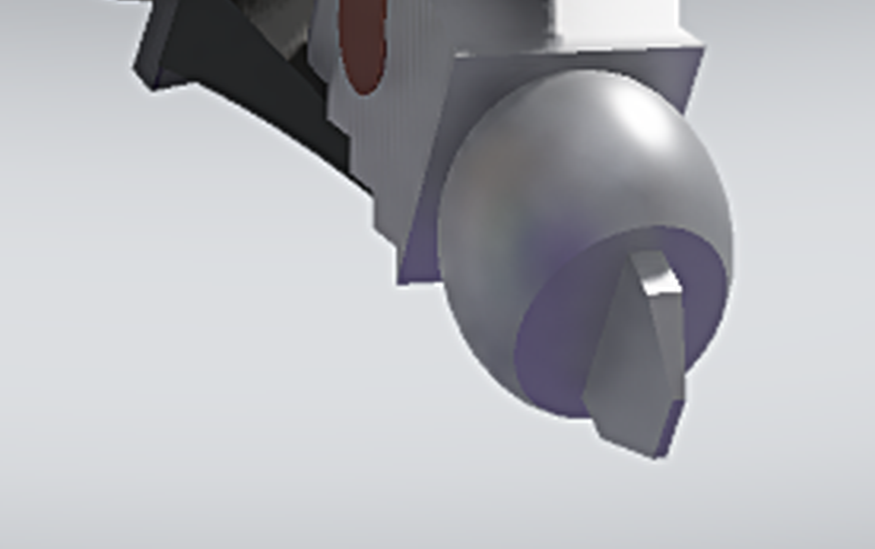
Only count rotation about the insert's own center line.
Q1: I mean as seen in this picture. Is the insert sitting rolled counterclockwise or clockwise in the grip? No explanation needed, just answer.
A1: Counterclockwise

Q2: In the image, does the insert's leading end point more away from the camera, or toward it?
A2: Toward

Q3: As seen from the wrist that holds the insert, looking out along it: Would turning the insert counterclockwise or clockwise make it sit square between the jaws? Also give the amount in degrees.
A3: Counterclockwise, 6°

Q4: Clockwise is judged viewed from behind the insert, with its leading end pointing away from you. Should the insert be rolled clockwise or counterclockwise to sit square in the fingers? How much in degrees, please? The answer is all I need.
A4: Counterclockwise, 6°
